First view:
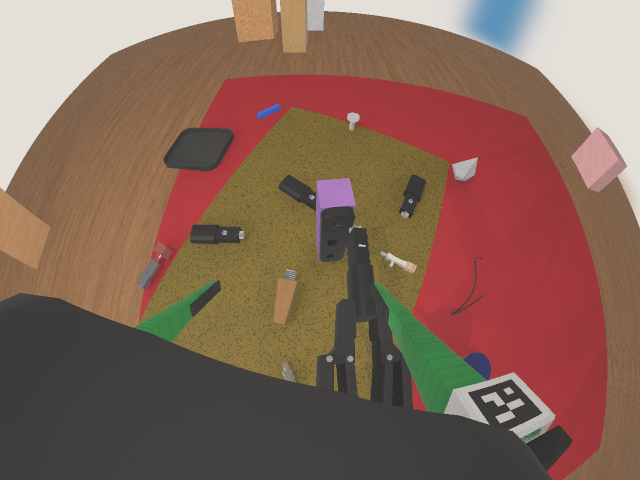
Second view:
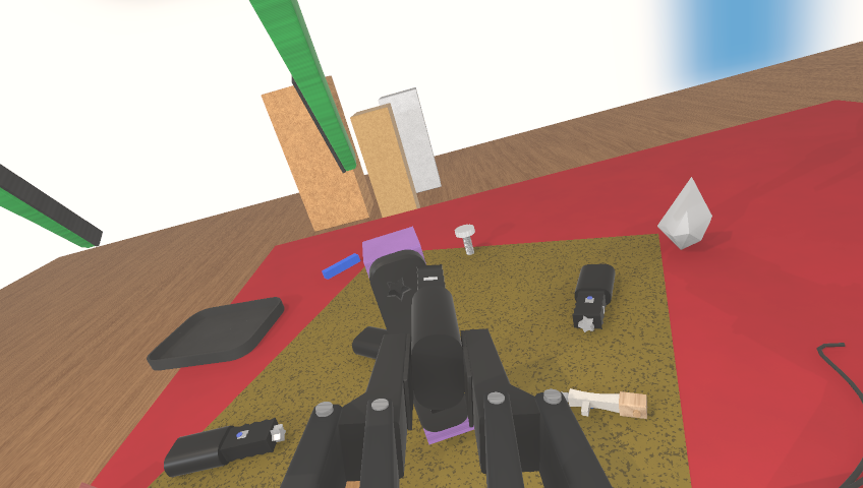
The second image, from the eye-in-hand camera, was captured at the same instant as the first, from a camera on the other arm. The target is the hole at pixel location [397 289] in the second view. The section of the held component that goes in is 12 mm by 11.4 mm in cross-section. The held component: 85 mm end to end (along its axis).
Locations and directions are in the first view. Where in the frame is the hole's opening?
(335, 224)
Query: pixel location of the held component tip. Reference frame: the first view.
(355, 227)
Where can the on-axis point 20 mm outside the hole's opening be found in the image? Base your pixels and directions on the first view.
(338, 244)
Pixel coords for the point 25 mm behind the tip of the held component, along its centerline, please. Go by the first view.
(357, 251)
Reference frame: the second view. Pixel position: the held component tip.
(430, 280)
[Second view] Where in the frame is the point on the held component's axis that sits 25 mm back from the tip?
(432, 299)
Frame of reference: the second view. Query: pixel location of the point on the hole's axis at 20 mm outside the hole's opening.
(401, 306)
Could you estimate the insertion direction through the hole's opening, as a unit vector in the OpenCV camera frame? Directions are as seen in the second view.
[-0.16, -0.35, 0.92]
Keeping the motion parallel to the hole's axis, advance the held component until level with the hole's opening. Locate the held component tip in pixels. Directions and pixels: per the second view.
(428, 274)
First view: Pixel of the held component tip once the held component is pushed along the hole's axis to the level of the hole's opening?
(354, 221)
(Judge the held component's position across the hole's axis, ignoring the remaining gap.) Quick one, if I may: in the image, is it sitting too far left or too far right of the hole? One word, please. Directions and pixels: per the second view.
right
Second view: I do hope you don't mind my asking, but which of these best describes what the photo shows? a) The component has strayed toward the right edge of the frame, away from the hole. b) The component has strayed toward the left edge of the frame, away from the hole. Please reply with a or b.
a
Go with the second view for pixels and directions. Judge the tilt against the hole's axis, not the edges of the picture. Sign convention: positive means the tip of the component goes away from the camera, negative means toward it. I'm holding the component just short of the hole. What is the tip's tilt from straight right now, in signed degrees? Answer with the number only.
5
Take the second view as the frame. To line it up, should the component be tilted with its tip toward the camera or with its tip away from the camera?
Tilt it 5° with its tip toward the camera.
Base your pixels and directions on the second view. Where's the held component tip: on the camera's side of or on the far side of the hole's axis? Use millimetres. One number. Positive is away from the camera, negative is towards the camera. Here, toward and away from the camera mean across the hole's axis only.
-3.1
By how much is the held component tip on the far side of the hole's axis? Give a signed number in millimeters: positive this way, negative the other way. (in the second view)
-3.1
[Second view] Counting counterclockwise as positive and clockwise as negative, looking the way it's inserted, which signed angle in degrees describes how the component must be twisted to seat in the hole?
12°
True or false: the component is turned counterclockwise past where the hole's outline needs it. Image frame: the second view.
False
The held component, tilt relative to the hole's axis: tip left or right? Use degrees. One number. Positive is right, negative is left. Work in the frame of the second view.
6
